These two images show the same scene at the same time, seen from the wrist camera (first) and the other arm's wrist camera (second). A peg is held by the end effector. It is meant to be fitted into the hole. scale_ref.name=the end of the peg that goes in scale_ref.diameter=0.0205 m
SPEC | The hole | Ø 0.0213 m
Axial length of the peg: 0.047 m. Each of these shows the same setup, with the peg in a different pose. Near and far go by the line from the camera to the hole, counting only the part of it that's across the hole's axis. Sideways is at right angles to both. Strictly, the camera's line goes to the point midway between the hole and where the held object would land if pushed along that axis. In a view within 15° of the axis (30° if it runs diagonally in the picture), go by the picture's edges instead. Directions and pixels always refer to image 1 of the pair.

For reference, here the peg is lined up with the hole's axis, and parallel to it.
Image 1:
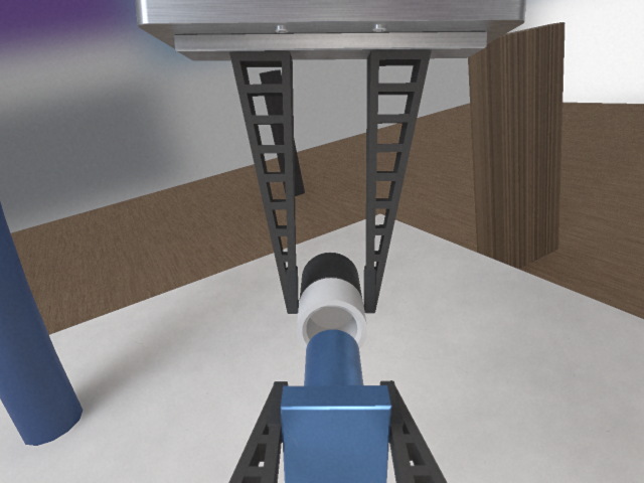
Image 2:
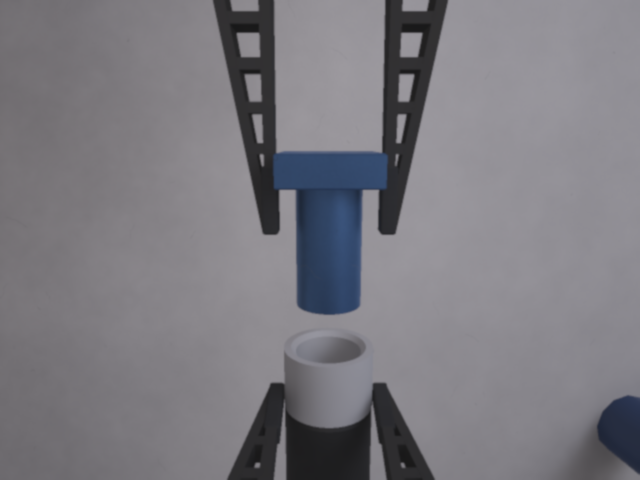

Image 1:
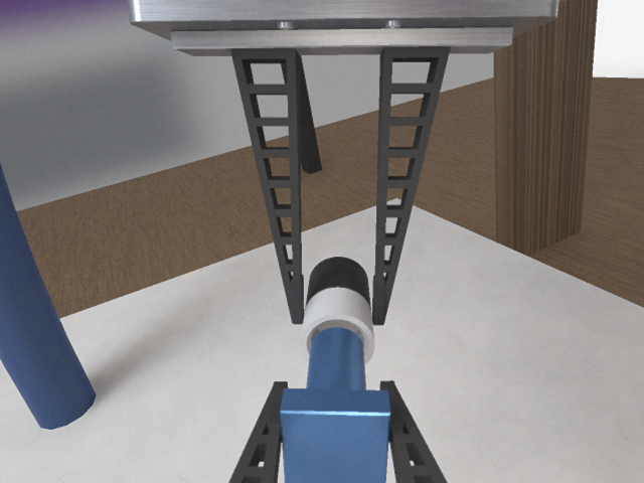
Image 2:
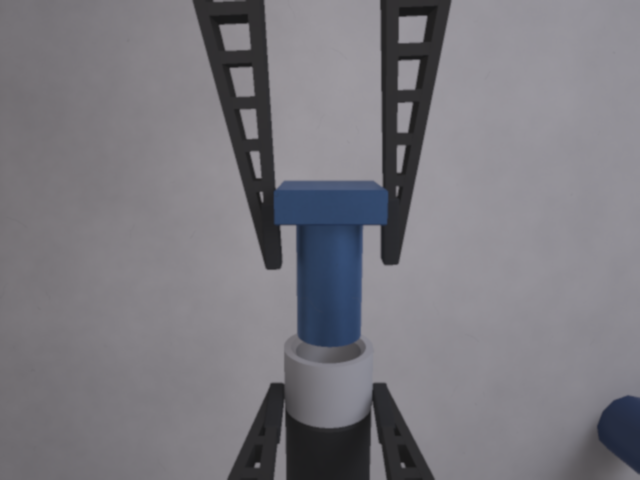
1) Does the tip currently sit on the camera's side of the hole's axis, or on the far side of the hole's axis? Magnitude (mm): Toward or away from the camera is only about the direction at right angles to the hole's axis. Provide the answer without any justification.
2.1 mm to the camera's side
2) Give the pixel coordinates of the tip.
x=337, y=349

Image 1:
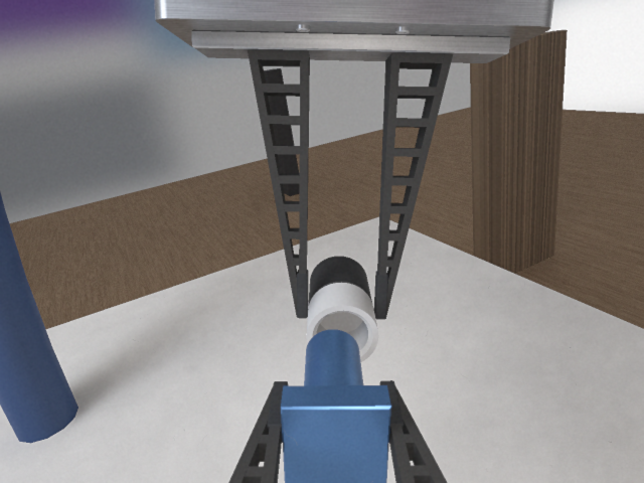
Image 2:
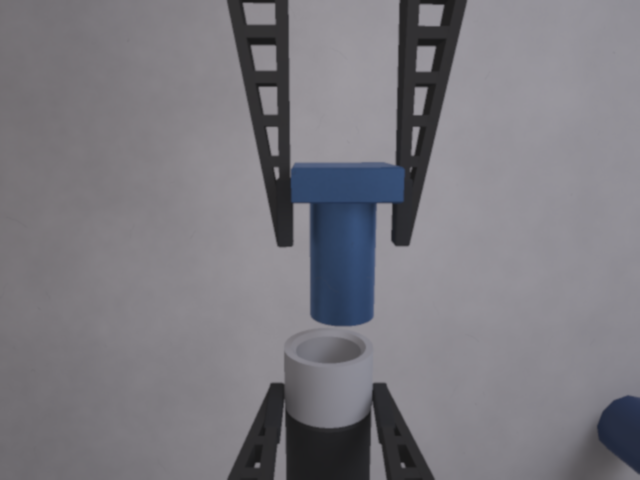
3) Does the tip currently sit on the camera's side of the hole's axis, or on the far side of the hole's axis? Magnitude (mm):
0.7 mm to the camera's side
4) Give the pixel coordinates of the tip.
x=332, y=352

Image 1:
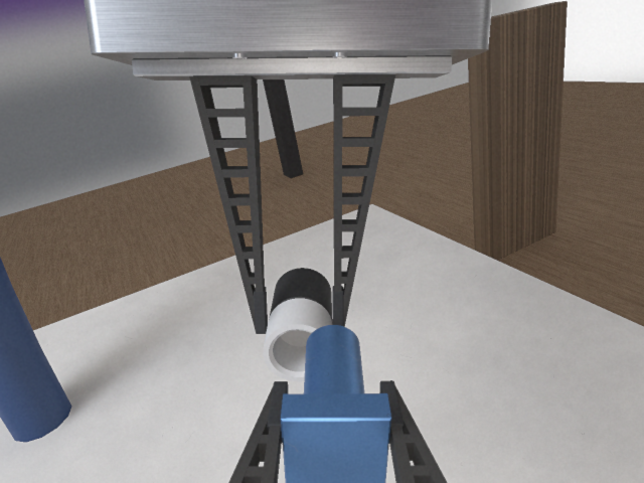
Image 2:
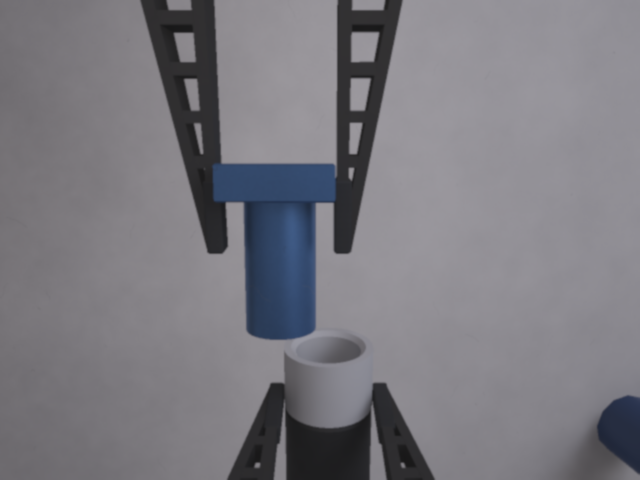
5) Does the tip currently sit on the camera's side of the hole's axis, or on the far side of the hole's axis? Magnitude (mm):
13.0 mm to the camera's side
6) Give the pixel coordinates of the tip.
x=332, y=346

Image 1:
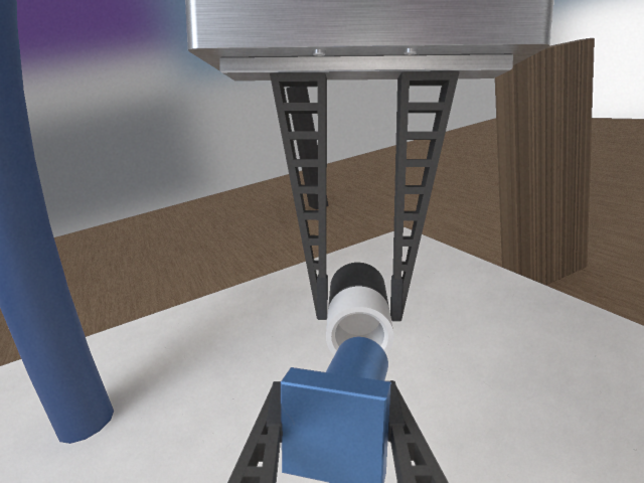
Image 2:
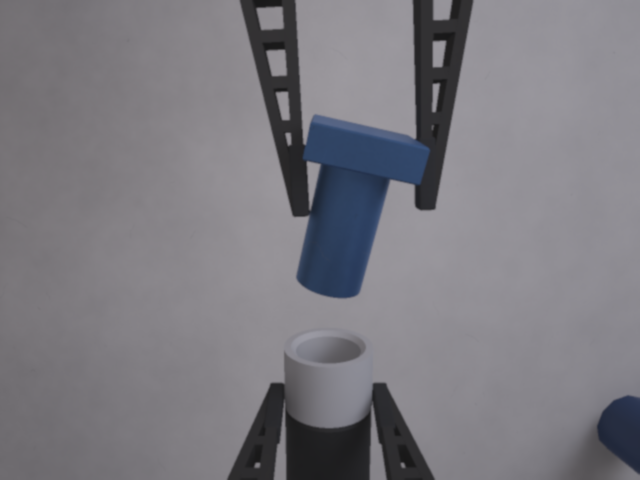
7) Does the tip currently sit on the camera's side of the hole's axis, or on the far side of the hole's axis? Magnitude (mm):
3.0 mm to the camera's side
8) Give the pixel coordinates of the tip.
x=361, y=361

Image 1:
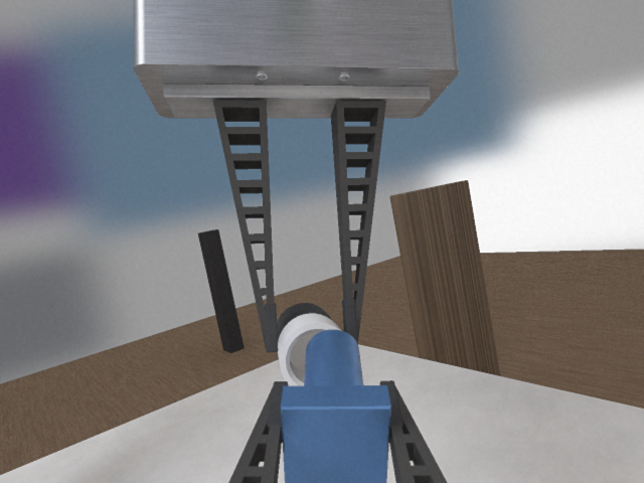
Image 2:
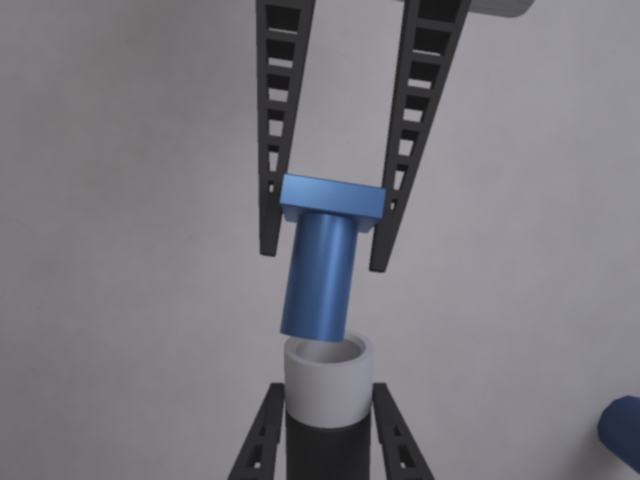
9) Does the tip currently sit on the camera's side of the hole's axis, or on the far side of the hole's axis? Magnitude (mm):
1.1 mm to the camera's side
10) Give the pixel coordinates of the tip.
x=332, y=352
